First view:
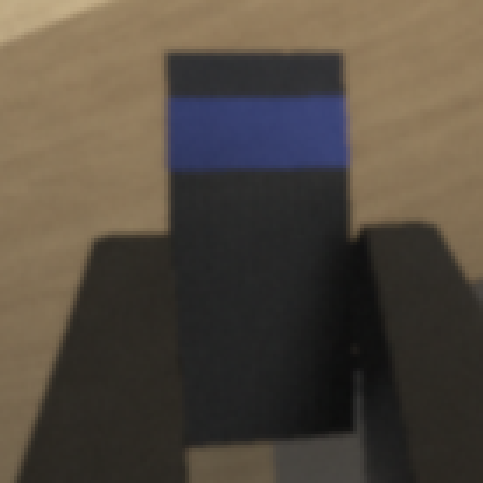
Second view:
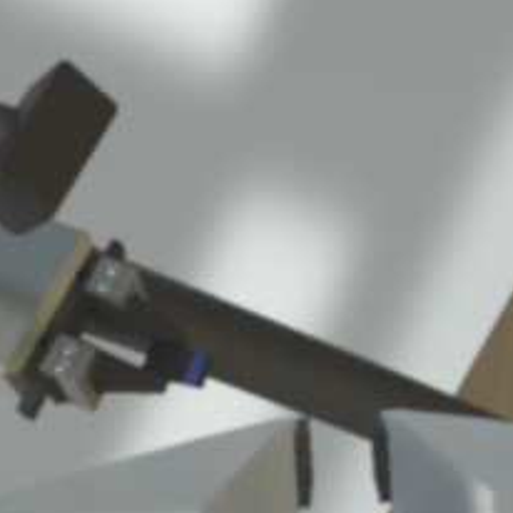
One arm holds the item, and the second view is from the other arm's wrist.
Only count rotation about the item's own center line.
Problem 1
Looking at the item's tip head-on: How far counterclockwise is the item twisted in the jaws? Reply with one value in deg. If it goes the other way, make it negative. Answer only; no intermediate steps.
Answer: 7
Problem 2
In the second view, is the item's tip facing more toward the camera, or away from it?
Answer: Toward
